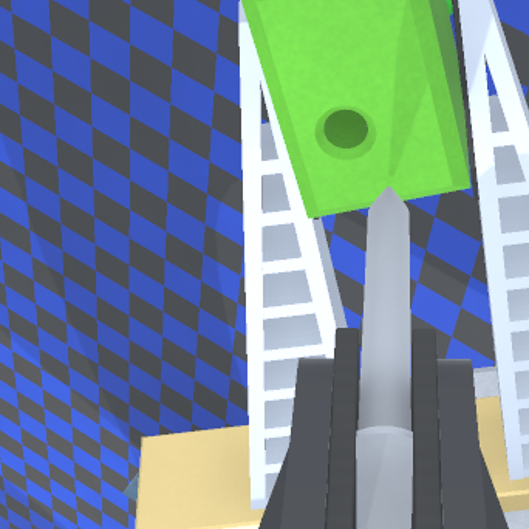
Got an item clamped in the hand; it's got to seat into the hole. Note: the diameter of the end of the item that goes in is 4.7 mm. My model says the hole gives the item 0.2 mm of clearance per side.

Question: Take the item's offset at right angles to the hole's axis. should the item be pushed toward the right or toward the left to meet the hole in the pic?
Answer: toward the left
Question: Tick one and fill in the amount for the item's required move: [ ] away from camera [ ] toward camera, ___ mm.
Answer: Toward camera, 6.9 mm
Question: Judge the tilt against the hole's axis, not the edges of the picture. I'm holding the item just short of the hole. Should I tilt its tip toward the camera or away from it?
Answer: Toward the camera.
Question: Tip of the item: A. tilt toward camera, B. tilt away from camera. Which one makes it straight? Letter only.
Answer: A
